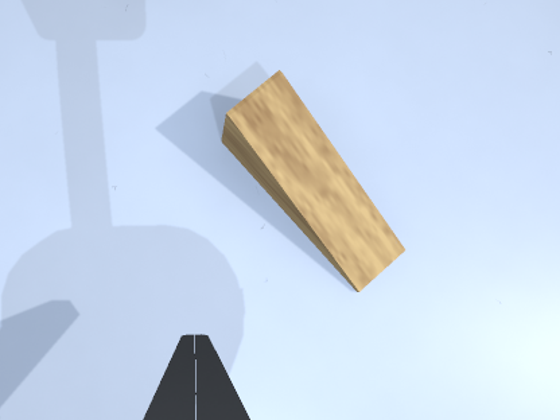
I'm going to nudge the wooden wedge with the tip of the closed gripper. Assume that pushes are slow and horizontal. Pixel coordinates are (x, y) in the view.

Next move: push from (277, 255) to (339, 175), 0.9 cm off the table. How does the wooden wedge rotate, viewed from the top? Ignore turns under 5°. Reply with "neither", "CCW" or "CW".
CCW
